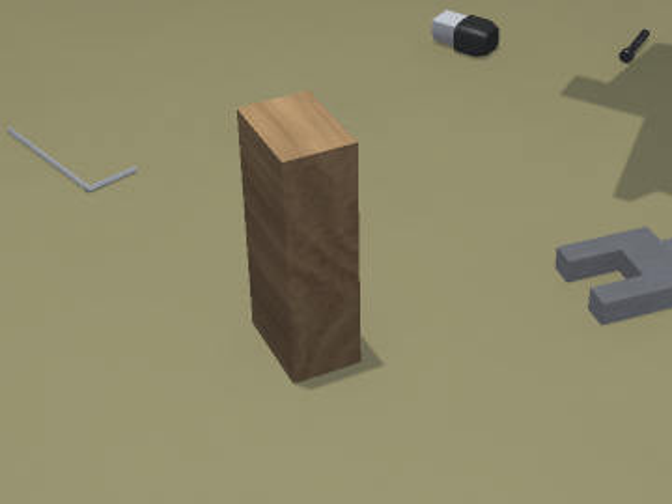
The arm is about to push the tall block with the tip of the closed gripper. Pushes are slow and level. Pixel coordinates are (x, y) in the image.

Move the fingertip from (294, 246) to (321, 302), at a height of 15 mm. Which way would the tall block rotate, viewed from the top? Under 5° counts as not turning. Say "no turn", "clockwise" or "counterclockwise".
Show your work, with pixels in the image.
In the image, it goes mostly down.
The center of mass is at (301, 239). Projected to the push's height, it's at (304, 313).
The push's line passes right of the center of mass.
Pushing down, right of the center of mass, turns it clockwise.
Answer: clockwise
